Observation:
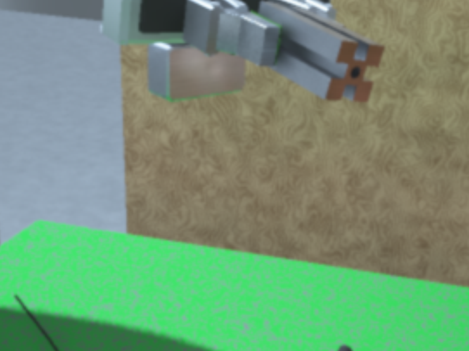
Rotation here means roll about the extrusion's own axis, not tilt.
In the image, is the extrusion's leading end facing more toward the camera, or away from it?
Toward

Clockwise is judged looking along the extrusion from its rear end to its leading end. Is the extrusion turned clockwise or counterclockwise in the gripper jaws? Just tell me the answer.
Counterclockwise

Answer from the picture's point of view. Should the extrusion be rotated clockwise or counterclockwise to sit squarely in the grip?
Counterclockwise

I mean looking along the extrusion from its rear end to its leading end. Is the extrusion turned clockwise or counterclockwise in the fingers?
Counterclockwise

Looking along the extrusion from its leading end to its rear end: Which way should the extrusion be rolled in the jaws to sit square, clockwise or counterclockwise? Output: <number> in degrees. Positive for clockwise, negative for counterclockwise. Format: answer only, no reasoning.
-7.4
